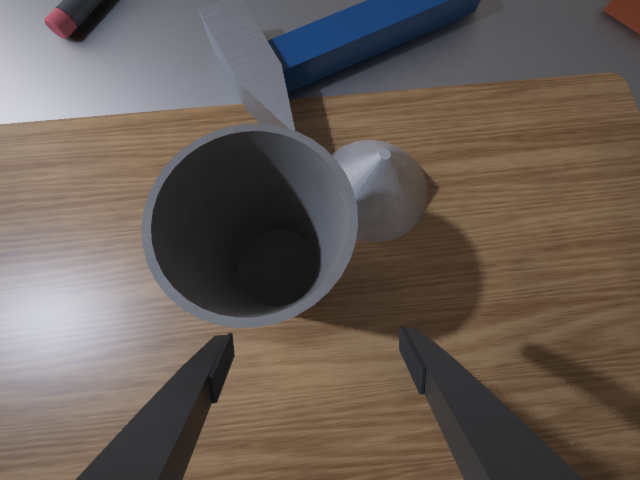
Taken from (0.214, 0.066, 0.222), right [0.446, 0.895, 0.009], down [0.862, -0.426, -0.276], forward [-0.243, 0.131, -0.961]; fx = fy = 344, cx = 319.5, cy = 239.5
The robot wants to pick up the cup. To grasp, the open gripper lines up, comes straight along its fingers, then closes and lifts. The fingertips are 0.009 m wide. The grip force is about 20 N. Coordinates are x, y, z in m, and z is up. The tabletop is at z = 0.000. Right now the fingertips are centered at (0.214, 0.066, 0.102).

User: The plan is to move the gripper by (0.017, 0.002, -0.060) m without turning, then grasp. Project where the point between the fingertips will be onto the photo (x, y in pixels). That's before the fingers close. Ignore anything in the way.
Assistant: (335, 370)

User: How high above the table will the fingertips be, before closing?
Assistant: 0.043 m

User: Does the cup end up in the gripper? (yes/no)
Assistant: no

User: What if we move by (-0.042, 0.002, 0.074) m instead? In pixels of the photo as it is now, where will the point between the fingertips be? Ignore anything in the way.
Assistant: (210, 85)

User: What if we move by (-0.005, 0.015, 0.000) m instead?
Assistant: (350, 307)

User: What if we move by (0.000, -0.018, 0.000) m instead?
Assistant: (268, 365)

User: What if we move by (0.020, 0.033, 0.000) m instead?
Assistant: (431, 350)
